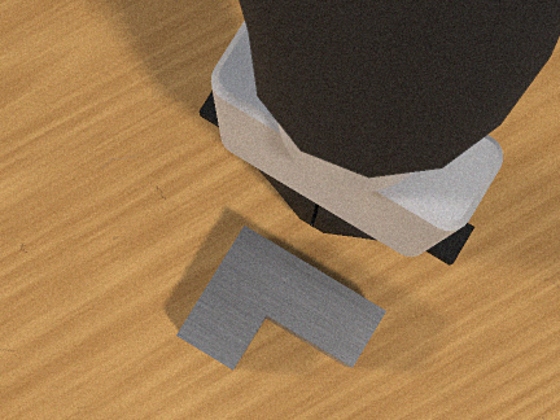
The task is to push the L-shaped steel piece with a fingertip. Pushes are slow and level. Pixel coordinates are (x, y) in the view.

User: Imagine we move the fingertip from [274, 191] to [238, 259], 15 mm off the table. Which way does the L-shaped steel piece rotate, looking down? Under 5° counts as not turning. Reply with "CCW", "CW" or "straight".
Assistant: CCW
